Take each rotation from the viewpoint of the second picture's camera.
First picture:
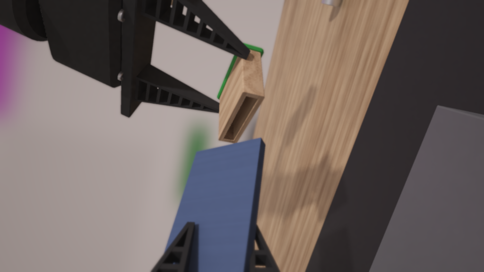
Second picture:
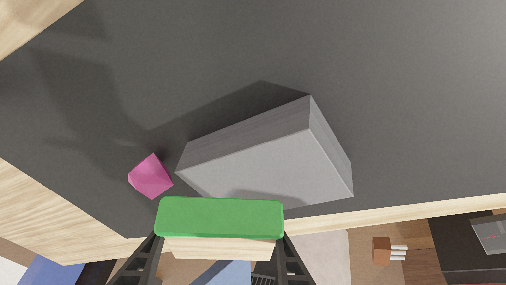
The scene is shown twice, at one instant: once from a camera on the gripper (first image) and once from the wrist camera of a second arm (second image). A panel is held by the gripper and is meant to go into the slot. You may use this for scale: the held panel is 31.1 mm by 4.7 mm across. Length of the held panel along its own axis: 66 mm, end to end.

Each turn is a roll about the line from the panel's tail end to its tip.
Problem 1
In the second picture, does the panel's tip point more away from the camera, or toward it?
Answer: Toward
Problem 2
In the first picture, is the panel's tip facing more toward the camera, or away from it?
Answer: Away
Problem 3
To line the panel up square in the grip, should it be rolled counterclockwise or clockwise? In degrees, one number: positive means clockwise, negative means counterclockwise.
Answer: -28
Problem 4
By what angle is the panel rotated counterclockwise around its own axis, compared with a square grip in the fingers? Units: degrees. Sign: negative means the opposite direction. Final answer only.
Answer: -28
